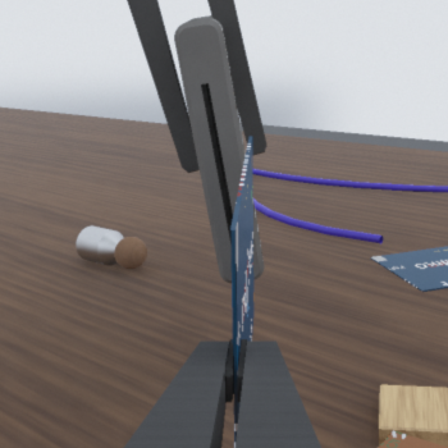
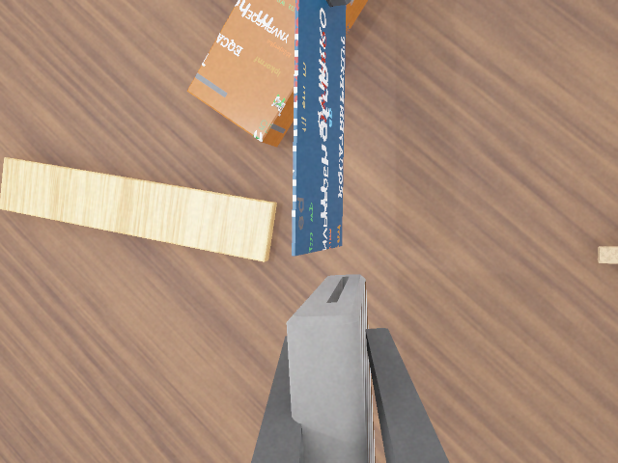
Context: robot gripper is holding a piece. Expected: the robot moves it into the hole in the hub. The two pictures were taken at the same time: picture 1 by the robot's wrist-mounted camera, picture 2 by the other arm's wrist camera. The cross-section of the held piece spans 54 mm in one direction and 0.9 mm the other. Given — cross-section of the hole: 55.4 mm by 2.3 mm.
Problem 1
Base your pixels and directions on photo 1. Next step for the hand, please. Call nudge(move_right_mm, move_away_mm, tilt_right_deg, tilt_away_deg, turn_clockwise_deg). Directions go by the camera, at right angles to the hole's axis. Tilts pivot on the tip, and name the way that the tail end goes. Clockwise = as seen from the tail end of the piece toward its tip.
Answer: nudge(-7.8, -13.9, 4, 0, -9)
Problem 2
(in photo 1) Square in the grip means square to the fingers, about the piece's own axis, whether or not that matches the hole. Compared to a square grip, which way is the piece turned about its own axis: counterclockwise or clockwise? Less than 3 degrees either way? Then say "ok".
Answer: ok
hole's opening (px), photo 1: (221, 175)
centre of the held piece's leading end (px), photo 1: (251, 227)
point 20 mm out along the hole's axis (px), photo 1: (221, 192)
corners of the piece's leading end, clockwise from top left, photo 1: (249, 141), (252, 141), (254, 307), (251, 307)
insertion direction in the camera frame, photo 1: [-0.09, -0.25, 0.96]
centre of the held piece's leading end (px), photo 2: (321, 250)
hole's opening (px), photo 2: (340, 286)
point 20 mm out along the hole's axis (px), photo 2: (336, 214)
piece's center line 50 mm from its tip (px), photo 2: (323, 85)
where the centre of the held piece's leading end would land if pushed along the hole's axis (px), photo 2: (322, 281)
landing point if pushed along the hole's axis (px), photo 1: (250, 217)
